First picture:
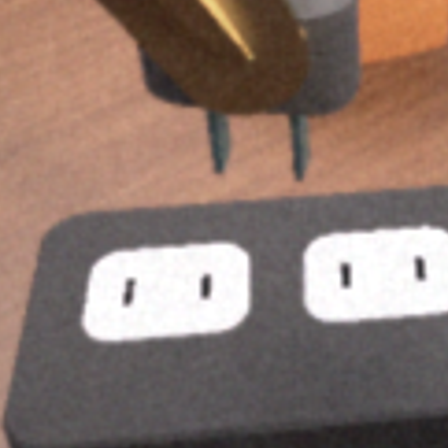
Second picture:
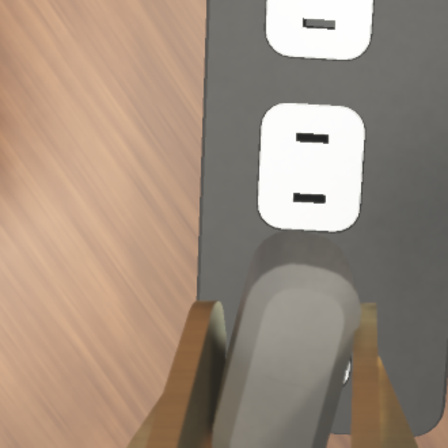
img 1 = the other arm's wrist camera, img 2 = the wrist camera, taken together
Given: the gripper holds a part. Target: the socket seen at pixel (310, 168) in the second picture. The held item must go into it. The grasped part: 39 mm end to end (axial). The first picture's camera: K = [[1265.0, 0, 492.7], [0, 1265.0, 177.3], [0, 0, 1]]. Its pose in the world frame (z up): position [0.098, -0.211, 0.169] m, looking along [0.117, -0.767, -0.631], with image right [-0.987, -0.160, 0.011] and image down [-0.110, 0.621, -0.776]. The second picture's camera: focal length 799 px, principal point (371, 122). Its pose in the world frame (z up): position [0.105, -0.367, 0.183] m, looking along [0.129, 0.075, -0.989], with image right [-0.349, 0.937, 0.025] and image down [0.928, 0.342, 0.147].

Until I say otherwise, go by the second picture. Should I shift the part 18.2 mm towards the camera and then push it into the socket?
No. Swing the part's back end 5° left and 3° away from the camera, pivoting on its tip. Turn it 11° counterclockwise, as seen from its back end. Then make that move, and push it straight in.
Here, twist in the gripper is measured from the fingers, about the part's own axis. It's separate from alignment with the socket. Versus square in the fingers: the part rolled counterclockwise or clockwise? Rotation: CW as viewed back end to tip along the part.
Clockwise
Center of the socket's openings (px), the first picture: (383, 271)
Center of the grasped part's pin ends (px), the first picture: (262, 166)
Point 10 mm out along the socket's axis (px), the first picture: (380, 227)
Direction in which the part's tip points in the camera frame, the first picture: [-0.05, 0.72, 0.70]
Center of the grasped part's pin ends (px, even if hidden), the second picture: (283, 289)
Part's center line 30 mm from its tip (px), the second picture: (286, 357)
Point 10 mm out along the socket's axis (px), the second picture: (308, 178)
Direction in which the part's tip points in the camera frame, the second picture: [-0.12, -0.12, 0.98]
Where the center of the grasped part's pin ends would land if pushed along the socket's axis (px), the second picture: (292, 251)
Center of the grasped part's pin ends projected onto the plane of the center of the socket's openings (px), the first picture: (276, 268)
